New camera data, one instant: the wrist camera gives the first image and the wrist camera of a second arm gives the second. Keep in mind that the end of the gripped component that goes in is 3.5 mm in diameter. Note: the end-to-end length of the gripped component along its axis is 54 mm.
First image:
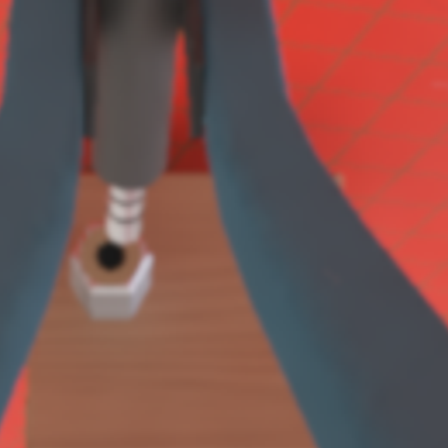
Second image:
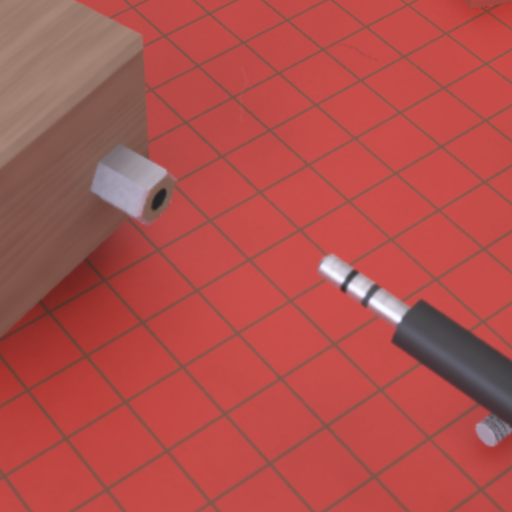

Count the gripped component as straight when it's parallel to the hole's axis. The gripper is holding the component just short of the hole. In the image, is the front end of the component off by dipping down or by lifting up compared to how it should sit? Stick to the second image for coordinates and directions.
up

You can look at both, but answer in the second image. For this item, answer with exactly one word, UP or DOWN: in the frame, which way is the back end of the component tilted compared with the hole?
DOWN

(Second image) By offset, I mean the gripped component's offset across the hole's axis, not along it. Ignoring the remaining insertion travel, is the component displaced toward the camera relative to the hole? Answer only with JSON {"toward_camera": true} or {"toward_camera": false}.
{"toward_camera": true}

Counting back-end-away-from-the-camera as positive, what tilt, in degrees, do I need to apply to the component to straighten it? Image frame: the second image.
-5 degrees

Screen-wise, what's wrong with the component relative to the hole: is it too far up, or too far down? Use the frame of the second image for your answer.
It's too far up on the screen.

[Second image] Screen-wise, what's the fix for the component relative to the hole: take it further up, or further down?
Take it further down on the screen.

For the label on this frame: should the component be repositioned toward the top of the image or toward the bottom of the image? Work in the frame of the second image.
Bottom
